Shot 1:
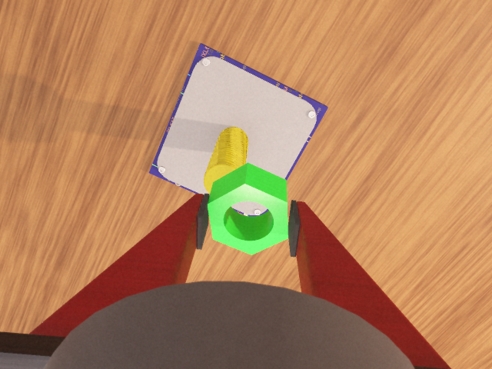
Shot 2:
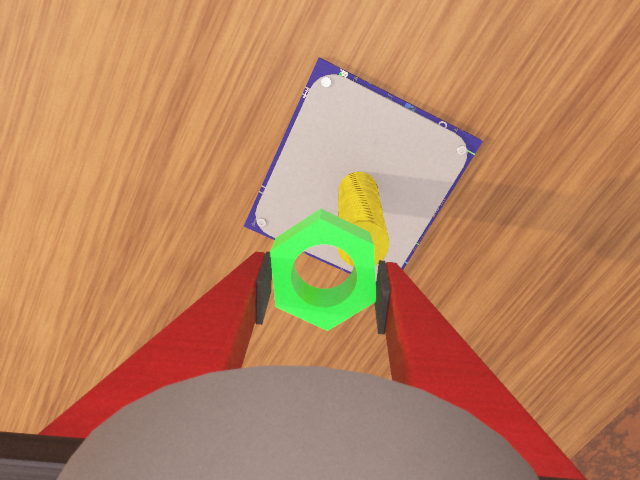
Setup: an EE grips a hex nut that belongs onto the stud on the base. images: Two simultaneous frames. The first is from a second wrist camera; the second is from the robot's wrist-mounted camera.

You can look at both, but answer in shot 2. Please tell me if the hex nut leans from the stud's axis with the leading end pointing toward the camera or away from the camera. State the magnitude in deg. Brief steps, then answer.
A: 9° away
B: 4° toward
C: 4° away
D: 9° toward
Leading end at [324, 260]
10 mm back along its center line: [324, 269]
If it were straight, that would be at [323, 273]
The difference has a component of 4.2 px toward the camera
At about 2.72 px/mm, that's 4.2 / 2.72 = 1.5 mm
Its tail end leans asin(1.5 / 10) = 9° that way, so its leading end points away from the camera
=> A
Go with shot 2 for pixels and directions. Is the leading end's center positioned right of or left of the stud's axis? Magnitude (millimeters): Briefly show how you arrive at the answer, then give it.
Leading end at [324, 260], stud at [363, 246]
Gap along the axis ≈ 14.7 mm
Pushed straight on, it lands at [325, 243]
Its miss has a component of 37.5 px left
Scale that way ≈ 2.68 px/mm
Offset = 37.5 / 2.68 = 14.0 mm
=> Left, 14.0 mm
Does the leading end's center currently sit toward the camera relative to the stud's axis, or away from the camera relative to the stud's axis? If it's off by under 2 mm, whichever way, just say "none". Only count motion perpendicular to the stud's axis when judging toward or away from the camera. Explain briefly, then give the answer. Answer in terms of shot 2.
Shot 2: leading end at [324, 260], stud at [363, 246]
Shot 1: leading end at [250, 198], stud at [223, 182]
Let g be the gap along the axis, d the offset away from shot 2's camera, and s the offset to the right in shot 2
s ≈ -14.0 mm
In shot 2 it looks 3.7 mm out along the axis: 0.42 g + 0.91 d + 0.08 s = 3.7
In shot 1 it looks 3.8 mm out along the axis: 0.41 g - 0.88 d + 0.25 s = 3.8
Solving: g = 14.7 mm, d = -1.5 mm
=> none
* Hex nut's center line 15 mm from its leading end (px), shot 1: [248, 218]
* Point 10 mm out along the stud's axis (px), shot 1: [220, 191]
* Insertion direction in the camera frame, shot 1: [0.04, -0.40, 0.91]
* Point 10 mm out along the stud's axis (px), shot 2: [364, 257]
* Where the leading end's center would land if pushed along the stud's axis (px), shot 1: [251, 184]
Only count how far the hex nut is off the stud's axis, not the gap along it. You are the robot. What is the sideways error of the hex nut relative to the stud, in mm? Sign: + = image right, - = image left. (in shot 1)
+14.0 mm
